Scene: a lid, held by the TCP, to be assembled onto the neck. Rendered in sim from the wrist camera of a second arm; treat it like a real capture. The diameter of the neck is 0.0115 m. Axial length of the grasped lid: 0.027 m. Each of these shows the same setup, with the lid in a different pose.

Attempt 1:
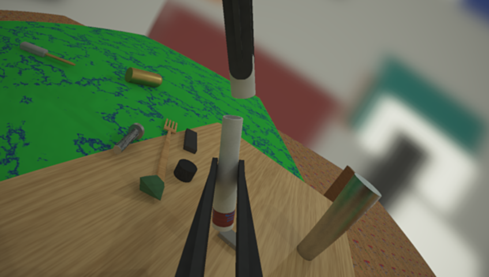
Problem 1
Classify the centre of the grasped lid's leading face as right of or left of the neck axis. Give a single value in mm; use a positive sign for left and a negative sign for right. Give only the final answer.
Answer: -4.8
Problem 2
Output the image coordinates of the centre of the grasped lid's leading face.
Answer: (243, 94)
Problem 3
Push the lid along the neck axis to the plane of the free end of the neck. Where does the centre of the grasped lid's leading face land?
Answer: (241, 109)
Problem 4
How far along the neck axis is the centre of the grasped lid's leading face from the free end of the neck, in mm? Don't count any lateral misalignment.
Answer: 10.5 mm

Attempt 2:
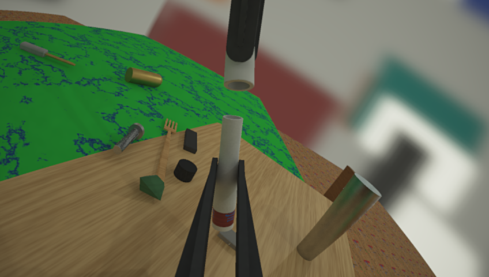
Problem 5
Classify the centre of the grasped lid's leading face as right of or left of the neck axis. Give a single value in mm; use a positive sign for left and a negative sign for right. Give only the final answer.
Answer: -1.4
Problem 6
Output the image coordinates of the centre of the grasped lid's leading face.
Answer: (238, 85)
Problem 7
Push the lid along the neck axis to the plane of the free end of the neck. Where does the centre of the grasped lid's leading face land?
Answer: (235, 117)
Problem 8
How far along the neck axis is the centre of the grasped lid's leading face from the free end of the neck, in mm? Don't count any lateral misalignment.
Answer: 17.7 mm

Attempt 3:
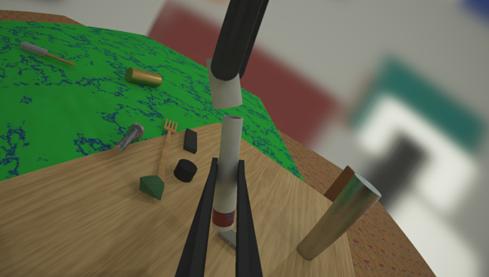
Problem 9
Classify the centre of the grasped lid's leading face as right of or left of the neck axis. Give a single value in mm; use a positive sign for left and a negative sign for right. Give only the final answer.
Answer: 3.5
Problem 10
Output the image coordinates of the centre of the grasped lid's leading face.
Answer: (227, 105)
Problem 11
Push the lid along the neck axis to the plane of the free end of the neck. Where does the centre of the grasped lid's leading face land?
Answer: (226, 116)
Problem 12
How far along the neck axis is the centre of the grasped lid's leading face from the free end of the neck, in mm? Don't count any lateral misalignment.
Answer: 6.1 mm

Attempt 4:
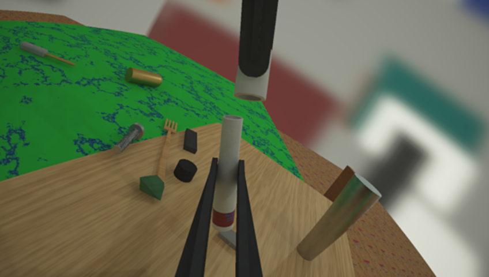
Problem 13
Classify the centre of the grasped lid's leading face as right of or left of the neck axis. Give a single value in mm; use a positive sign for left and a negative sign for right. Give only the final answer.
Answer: -7.6
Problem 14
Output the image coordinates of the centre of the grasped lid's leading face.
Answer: (249, 97)
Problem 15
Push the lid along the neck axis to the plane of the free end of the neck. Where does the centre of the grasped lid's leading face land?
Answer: (246, 122)
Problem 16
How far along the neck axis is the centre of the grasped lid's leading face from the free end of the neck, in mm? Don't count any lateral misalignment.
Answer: 12.9 mm

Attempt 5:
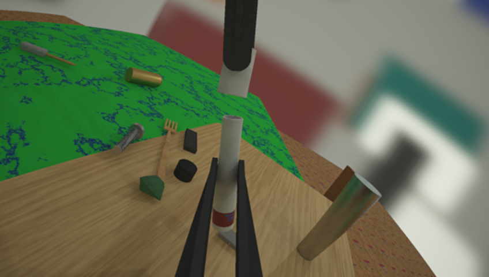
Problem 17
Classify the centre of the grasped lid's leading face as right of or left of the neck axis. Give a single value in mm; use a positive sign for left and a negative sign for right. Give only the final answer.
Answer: 2.0
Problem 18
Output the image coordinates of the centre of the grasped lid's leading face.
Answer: (231, 95)
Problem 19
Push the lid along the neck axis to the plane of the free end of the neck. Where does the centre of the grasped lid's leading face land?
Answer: (229, 116)
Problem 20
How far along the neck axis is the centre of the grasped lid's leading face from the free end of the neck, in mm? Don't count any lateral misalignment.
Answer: 12.3 mm

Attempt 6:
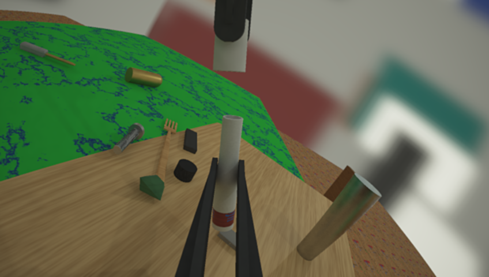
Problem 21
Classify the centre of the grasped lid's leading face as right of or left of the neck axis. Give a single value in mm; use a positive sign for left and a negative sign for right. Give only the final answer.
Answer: 4.6
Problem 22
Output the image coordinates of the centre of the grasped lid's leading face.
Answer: (229, 71)
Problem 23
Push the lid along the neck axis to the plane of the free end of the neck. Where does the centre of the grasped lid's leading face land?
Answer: (224, 119)
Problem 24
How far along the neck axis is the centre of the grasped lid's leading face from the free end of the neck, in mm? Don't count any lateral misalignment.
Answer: 25.0 mm

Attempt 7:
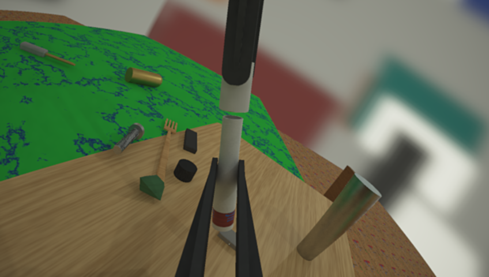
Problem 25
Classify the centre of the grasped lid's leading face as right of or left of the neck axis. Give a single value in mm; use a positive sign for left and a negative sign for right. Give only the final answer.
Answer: 0.0
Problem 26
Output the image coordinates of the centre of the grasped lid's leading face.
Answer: (233, 109)
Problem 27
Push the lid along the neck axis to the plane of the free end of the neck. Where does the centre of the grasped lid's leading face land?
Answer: (232, 117)
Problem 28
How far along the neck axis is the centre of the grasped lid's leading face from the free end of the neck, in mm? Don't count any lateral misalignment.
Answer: 4.3 mm

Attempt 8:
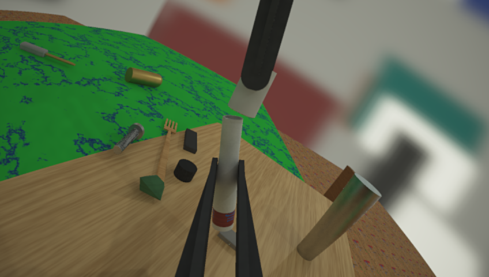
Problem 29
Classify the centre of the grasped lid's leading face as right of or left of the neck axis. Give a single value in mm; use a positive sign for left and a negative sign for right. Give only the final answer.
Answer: -4.2
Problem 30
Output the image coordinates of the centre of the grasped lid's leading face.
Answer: (241, 111)
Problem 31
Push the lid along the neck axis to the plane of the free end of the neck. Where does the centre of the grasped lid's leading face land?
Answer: (240, 118)
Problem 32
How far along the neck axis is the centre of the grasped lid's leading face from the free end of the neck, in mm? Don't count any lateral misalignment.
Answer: 4.2 mm
